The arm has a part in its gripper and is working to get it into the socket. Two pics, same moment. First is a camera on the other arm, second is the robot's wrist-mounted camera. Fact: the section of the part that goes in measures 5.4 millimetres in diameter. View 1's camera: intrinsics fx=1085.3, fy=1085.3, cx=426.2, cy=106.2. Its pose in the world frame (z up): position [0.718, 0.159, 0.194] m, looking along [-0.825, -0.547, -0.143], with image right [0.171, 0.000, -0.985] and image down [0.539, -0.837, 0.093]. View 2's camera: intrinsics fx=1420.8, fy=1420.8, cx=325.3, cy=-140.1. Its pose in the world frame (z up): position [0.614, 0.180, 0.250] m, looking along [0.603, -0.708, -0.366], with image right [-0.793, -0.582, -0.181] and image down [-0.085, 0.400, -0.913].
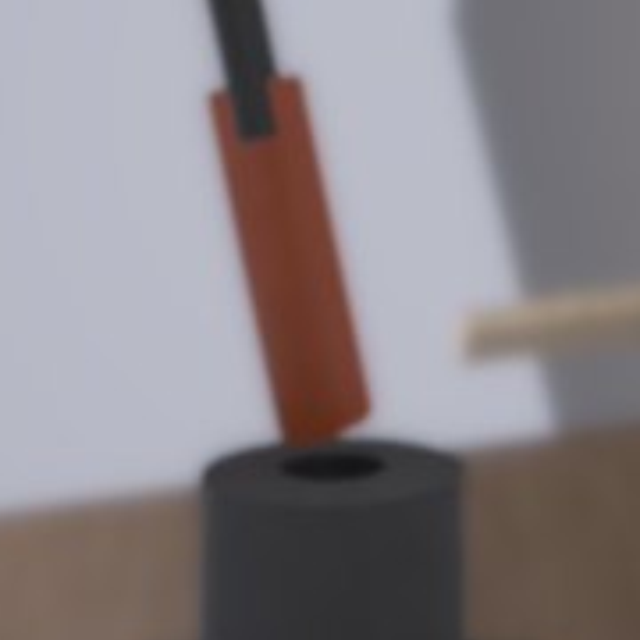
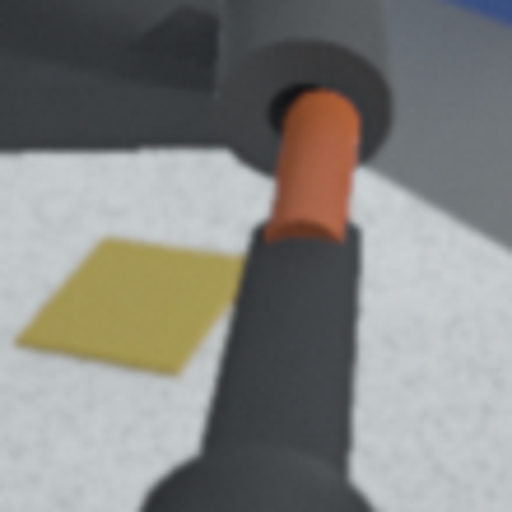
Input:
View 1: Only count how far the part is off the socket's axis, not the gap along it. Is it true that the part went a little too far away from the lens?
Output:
Yes
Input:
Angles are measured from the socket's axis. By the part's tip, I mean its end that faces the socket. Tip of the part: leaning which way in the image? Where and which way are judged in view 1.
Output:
Right
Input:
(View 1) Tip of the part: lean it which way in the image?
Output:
Left
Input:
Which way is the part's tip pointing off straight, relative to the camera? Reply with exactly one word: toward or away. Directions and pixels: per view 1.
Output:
away
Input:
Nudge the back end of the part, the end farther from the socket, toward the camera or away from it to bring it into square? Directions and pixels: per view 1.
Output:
Away from it
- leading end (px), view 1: (326, 424)
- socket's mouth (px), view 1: (332, 466)
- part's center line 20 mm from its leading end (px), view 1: (249, 65)
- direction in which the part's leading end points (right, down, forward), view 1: [0.21, 0.98, 0.01]
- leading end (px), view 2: (323, 123)
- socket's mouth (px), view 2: (304, 113)
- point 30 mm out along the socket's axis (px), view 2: (307, 430)
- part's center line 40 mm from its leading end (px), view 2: (269, 489)
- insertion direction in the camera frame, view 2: [-0.02, -0.46, 0.89]
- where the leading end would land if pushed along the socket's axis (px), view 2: (322, 107)
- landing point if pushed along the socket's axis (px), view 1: (326, 459)
